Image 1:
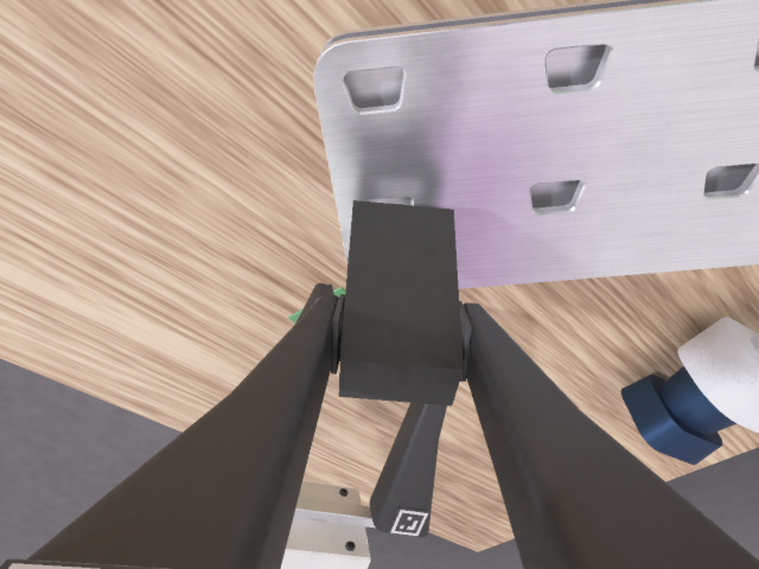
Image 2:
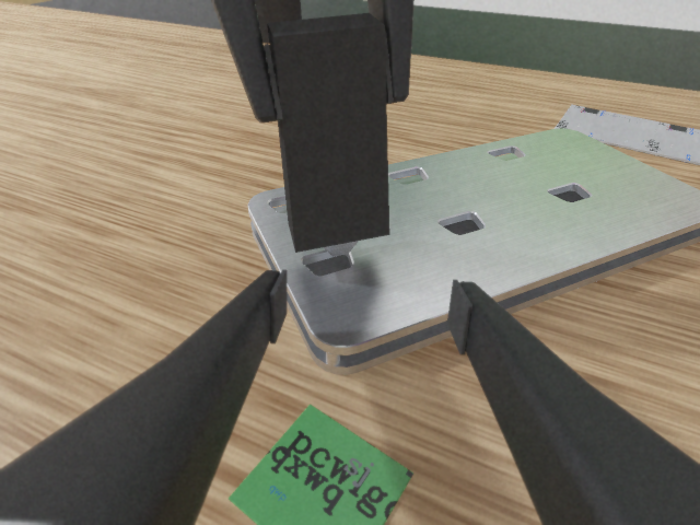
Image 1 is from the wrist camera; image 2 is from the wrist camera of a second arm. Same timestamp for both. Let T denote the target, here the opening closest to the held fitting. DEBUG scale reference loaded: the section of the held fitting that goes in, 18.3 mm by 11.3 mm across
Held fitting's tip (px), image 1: (401, 210)
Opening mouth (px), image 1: (388, 213)
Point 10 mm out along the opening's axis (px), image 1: (388, 227)
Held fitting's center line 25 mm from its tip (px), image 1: (400, 247)
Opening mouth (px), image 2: (329, 260)
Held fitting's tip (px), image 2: (339, 250)
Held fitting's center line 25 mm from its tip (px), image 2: (336, 201)
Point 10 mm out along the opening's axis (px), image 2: (328, 241)
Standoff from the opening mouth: 2 mm
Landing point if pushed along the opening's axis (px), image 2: (339, 254)
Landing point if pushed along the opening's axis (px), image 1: (400, 207)
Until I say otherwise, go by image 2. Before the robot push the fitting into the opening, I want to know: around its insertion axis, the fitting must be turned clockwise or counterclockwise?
Counterclockwise
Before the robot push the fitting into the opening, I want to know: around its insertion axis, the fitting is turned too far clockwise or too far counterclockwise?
Too far clockwise
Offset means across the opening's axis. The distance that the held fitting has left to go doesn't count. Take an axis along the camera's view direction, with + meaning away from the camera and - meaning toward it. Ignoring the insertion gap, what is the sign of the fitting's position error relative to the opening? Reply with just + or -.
+
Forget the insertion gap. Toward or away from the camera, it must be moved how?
Toward the camera
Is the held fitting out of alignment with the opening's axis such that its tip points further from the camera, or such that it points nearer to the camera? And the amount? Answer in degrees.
1° further
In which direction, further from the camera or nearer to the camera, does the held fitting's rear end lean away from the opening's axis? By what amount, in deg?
1° nearer
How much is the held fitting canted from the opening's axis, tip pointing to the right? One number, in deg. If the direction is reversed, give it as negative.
3
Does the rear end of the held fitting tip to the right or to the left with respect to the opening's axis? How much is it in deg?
3° left
